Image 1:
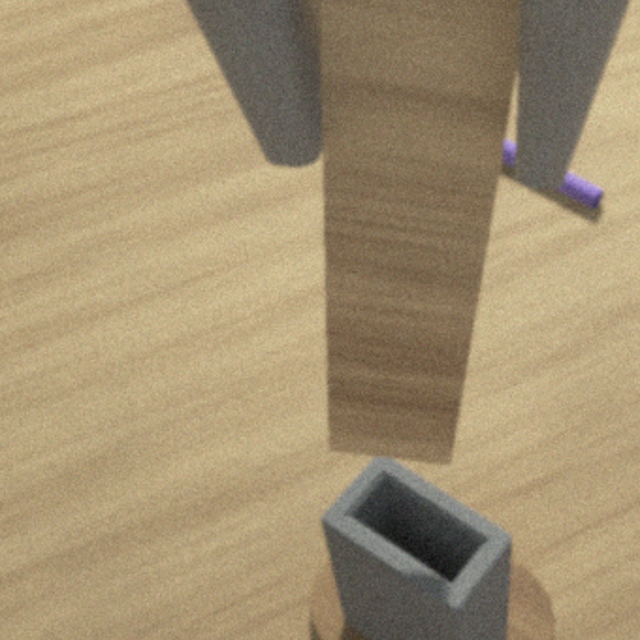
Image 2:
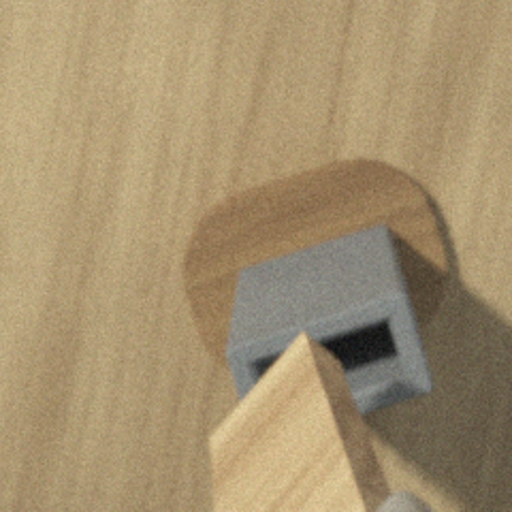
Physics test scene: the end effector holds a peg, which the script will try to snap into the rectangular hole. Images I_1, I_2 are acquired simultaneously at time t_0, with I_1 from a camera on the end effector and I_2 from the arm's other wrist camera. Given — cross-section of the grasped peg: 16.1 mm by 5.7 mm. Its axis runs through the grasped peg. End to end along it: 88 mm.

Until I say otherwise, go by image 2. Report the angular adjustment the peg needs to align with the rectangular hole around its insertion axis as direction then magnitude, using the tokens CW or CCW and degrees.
CW 30

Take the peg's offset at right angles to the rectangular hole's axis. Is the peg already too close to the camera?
Yes

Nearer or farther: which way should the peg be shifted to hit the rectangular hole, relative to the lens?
Farther

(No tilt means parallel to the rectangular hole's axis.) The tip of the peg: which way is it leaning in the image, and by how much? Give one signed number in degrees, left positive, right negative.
5°

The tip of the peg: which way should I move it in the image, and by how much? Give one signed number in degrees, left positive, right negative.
-5°

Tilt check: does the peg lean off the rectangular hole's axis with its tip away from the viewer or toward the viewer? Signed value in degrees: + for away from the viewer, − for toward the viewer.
3

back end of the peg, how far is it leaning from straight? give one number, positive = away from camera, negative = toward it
-3°
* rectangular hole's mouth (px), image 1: (416, 527)
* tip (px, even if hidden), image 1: (392, 442)
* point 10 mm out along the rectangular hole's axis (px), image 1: (413, 494)
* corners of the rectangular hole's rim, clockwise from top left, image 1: (383, 475), (483, 541), (451, 582), (349, 514)
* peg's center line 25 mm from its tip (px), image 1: (400, 344)
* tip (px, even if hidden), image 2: (274, 397)
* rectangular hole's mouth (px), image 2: (330, 371)
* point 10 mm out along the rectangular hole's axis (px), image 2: (332, 400)
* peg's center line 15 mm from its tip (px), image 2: (284, 443)
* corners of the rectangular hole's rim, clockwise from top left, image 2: (255, 365), (388, 322), (405, 376), (272, 420)
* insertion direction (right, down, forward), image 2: [-0.08, -0.03, 1.00]
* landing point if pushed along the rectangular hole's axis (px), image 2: (276, 360)
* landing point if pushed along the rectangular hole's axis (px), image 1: (397, 486)
